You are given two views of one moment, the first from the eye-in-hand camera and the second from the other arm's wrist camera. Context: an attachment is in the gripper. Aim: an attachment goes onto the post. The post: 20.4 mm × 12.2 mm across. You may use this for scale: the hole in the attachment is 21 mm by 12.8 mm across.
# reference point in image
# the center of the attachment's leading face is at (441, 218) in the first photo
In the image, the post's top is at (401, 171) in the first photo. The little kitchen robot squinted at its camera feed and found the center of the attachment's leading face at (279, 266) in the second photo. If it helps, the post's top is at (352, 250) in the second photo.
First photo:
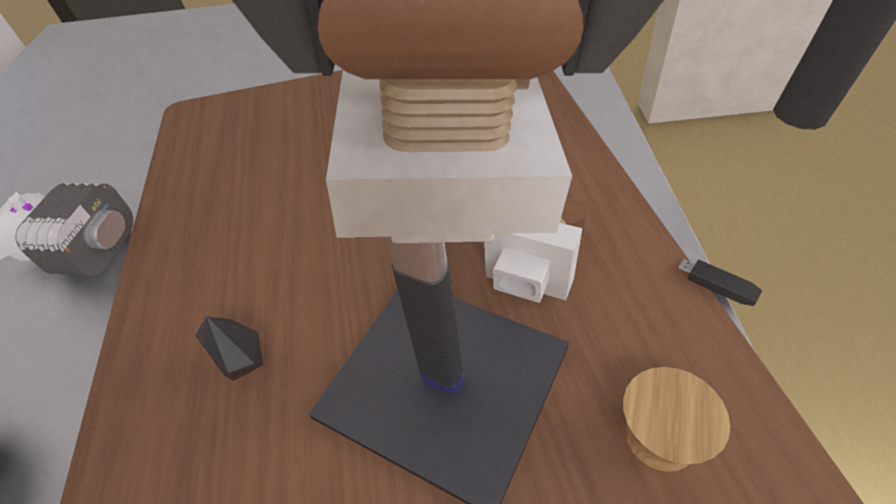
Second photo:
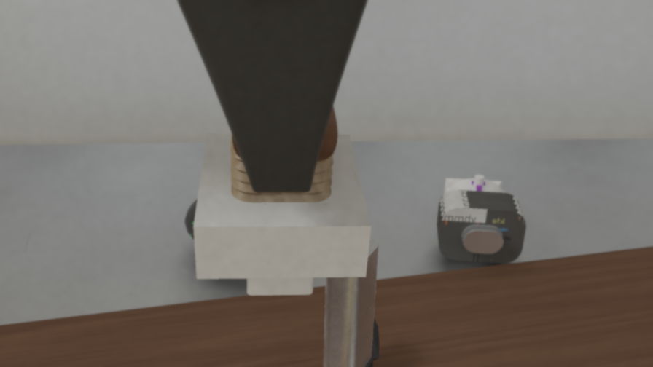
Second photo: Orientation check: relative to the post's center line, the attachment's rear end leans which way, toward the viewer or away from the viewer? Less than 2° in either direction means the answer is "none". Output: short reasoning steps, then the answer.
If it were straight, the attachment would be seen about 58° from end-on
It's seen about 51° from end-on
Its rear end leans 58 - 51 = 7° toward the viewer, so its bottom points away from the viewer
Answer: Toward

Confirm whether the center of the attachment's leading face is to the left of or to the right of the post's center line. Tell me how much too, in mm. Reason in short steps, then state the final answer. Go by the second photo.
Bottom at (279, 266), post at (352, 250)
Gap along the axis ≈ 1.8 mm
Pushed straight on, it lands at (279, 271)
Its miss has a component of 73.2 px to the left
Scale that way ≈ 3.21 px/mm
Offset = 73.2 / 3.21 = 22.8 mm
Answer: Left, 22.8 mm

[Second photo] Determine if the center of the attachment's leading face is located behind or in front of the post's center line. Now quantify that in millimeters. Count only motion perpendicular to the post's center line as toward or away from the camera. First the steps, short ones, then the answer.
The second photo: bottom at (279, 266), post at (352, 250)
The first photo: bottom at (441, 218), post at (401, 171)
Let g be the gap along the axis, d the offset away from the second photo's camera, and s the offset to the right in the second photo
s ≈ -22.8 mm
In the second photo it looks -5.8 mm out along the axis: 0.86 g + 0.51 d + 0.03 s = -5.8
In the first photo it looks 8.2 mm across the axis (right is positive): -0.98 d + 0.2 s = 8.2
Solving: g = 1.8 mm, d = -13.0 mm
Answer: In front, 13.0 mm

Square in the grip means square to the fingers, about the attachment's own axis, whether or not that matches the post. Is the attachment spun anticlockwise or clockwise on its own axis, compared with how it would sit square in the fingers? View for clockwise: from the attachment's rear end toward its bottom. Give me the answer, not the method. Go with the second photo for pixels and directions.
Anticlockwise

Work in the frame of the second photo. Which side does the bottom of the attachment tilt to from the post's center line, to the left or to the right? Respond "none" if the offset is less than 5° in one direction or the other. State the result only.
none

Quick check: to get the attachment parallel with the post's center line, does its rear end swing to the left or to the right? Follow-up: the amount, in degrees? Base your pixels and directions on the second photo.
Left, 2°

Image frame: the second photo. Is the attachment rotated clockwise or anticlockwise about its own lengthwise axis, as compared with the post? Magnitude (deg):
Anticlockwise, 32°

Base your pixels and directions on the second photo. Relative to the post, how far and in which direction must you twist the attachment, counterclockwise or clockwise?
Twist it 32° clockwise.
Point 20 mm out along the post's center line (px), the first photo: (390, 116)
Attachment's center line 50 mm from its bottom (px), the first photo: (447, 39)
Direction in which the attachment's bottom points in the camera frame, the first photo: [-0.03, 0.67, 0.74]
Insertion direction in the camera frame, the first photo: [0.08, 0.65, 0.75]
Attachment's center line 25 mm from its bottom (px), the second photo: (280, 196)
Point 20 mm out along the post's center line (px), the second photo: (355, 194)
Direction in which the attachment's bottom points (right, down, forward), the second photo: [-0.05, 0.85, 0.53]
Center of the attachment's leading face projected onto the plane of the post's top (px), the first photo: (442, 222)

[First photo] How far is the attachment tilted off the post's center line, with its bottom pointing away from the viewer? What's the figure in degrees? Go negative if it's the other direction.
-1
